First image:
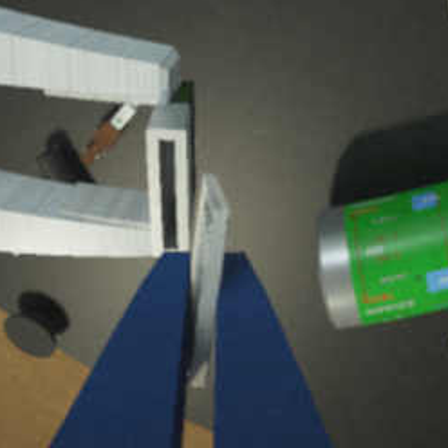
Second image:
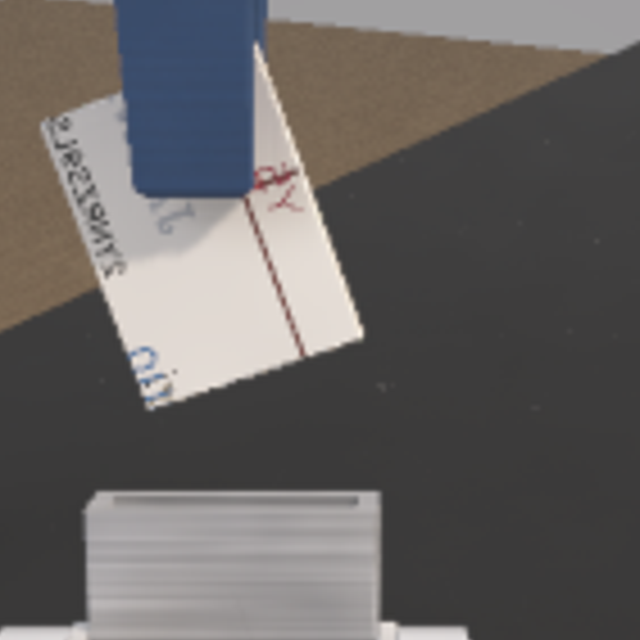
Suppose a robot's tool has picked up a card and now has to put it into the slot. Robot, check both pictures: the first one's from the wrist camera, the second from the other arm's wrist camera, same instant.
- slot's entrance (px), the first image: [168, 197]
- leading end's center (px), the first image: [200, 239]
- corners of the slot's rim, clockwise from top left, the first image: [157, 139], [174, 139], [178, 249], [162, 249]
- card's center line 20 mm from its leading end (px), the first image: [204, 274]
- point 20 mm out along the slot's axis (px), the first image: [156, 257]
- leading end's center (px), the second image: [256, 373]
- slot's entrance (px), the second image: [234, 501]
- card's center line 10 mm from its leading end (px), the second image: [222, 284]
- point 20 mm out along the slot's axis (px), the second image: [229, 308]
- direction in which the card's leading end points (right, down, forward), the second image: [0.34, 0.94, 0.10]
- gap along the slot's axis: 1.2 cm
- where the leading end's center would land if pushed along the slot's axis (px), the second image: [258, 482]
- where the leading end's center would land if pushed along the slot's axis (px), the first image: [203, 205]
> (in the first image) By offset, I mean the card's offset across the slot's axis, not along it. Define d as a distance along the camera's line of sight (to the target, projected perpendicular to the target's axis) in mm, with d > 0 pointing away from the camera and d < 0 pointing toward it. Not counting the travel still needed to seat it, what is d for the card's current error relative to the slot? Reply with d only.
1
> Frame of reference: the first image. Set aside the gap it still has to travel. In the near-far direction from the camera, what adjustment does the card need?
Move it nearer the camera.
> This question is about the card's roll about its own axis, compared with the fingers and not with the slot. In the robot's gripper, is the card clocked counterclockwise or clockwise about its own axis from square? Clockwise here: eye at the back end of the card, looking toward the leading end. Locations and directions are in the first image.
clockwise
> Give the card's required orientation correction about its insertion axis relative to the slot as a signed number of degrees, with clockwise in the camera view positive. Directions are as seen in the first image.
-8°
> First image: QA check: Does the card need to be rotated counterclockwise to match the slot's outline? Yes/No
Yes
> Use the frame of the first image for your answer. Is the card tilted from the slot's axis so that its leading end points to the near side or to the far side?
far side
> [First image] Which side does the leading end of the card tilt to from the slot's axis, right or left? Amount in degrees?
1 degree left
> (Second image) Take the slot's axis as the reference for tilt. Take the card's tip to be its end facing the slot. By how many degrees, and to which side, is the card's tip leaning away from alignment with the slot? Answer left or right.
19 degrees, right
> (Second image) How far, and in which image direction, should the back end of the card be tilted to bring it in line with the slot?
19° to the right
